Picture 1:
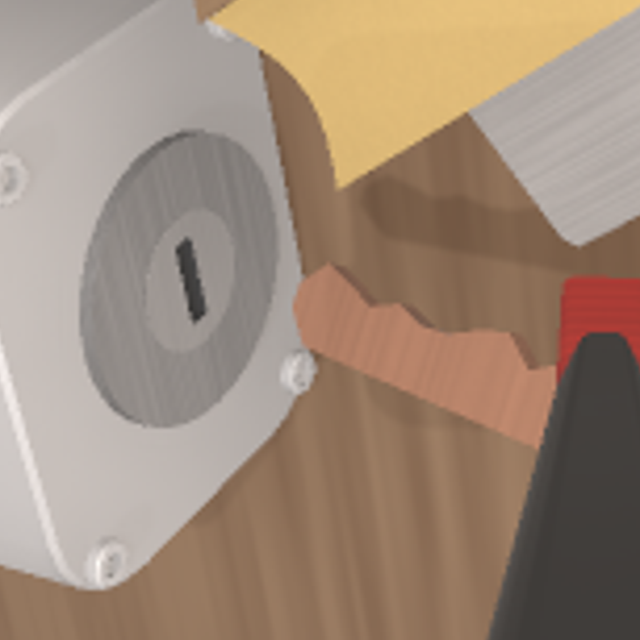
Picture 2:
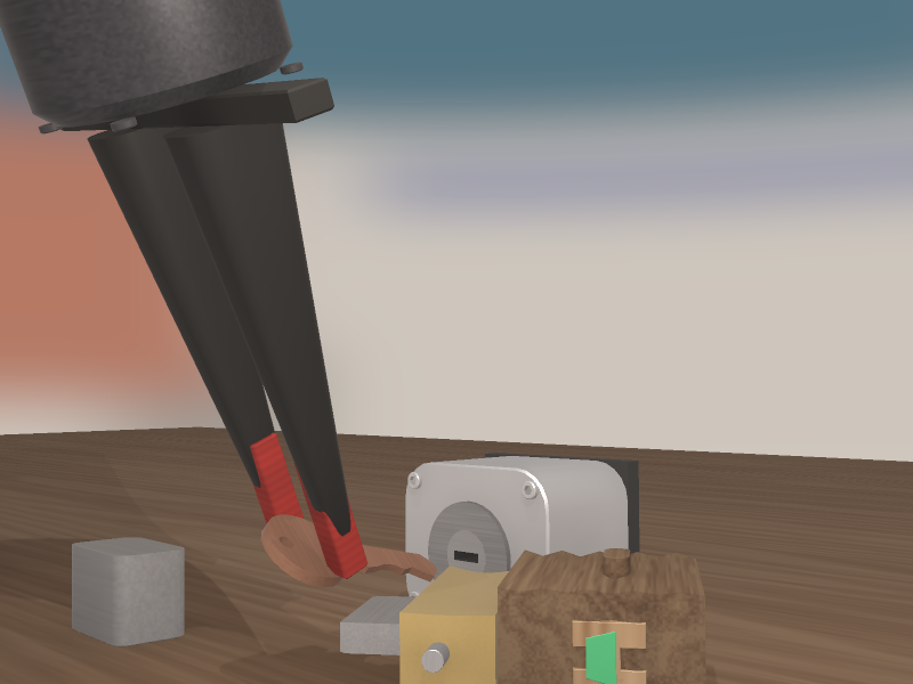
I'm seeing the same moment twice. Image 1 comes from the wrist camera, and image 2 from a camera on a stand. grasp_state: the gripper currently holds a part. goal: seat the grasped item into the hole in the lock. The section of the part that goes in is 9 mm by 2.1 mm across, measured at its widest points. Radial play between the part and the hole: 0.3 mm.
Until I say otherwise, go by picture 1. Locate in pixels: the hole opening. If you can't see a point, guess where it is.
(191, 280)
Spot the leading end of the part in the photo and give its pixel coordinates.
(303, 296)
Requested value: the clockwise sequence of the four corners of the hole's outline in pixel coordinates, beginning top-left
(174, 248), (190, 235), (207, 312), (192, 325)
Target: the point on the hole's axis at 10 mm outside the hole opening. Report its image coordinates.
(271, 296)
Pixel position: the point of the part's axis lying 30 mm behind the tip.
(527, 389)
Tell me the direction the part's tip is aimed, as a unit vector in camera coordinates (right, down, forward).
[-0.76, -0.25, 0.60]
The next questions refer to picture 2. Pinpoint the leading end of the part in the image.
(433, 569)
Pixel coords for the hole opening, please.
(466, 556)
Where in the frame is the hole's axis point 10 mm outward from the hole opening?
(440, 561)
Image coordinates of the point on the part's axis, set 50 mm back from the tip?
(287, 547)
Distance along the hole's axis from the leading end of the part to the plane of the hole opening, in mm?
12 mm
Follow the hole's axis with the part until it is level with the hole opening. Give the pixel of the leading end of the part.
(464, 563)
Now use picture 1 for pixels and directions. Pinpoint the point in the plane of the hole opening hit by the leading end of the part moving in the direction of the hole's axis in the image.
(204, 276)
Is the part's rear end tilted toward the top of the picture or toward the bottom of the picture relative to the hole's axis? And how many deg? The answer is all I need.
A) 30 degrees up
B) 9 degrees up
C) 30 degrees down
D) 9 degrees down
D
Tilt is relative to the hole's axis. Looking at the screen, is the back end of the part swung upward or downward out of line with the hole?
downward
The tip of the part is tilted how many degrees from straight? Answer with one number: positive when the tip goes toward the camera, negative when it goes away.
-10°
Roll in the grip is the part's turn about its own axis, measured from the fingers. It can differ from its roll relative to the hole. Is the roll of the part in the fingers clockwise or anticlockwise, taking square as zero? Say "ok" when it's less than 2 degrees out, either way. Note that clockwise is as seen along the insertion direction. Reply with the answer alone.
Clockwise
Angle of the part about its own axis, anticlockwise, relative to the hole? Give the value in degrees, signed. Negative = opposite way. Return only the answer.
-36
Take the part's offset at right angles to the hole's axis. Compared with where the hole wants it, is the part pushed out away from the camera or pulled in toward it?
Pushed out
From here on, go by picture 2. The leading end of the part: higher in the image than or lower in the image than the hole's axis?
Lower
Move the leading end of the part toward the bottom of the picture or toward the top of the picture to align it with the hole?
Up
